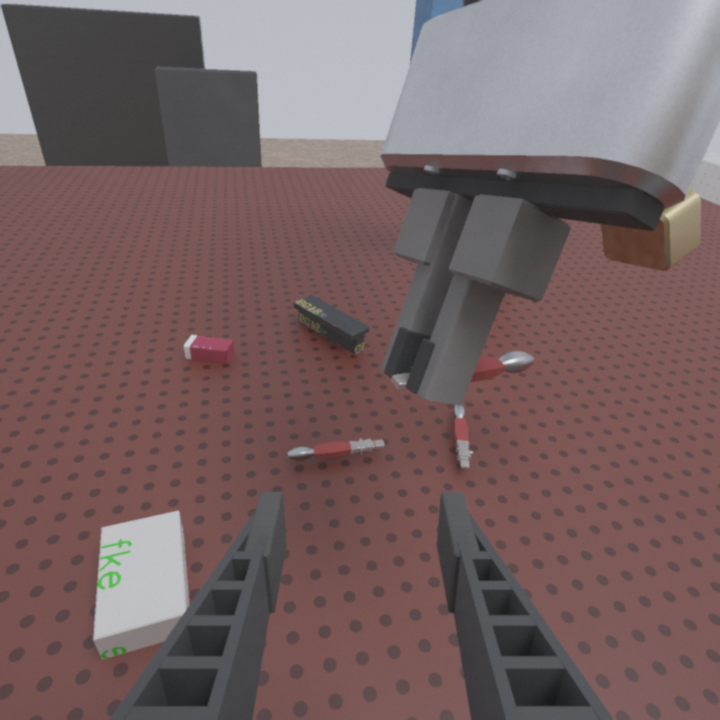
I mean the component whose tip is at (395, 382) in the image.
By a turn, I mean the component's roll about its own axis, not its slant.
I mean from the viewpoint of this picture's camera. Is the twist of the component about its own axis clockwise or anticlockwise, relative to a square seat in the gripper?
Clockwise
